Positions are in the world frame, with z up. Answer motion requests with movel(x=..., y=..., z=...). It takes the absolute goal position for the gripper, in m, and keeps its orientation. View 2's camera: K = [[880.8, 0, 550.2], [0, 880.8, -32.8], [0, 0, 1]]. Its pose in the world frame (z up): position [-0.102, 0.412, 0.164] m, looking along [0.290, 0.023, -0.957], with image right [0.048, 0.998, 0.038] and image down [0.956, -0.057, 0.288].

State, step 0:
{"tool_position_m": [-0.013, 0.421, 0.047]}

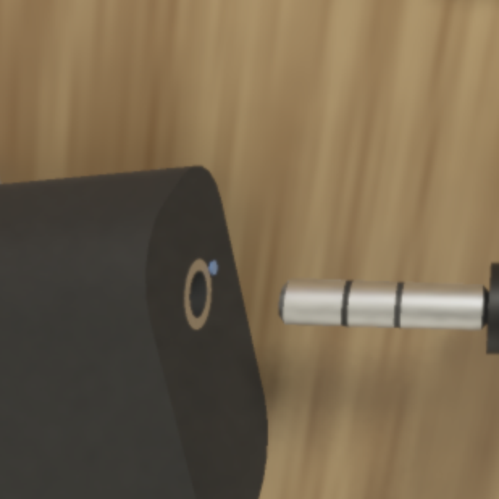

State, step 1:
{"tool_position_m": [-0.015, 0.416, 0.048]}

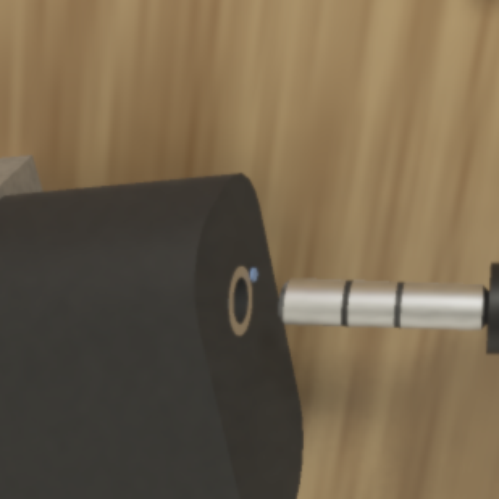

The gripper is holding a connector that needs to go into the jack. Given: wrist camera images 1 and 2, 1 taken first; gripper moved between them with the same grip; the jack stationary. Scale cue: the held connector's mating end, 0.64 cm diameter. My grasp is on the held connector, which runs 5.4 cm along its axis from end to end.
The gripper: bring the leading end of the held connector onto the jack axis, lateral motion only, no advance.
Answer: movel(x=-0.014, y=0.416, z=0.046)
